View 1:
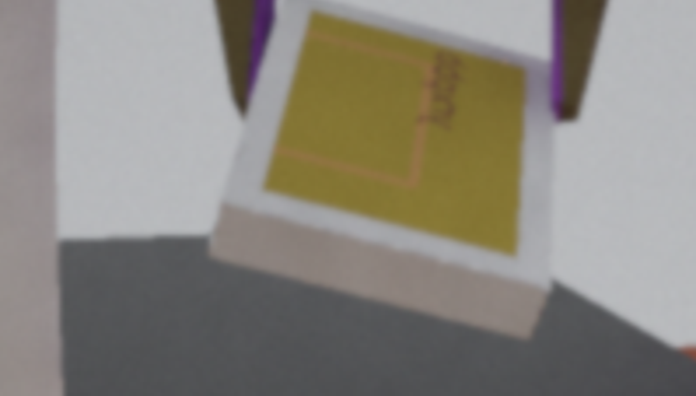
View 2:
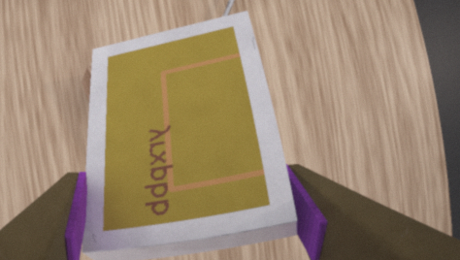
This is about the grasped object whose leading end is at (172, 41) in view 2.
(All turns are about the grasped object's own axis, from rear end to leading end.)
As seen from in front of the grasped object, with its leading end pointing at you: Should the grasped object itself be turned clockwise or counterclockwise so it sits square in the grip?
Counterclockwise

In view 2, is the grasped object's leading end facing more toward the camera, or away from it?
Away
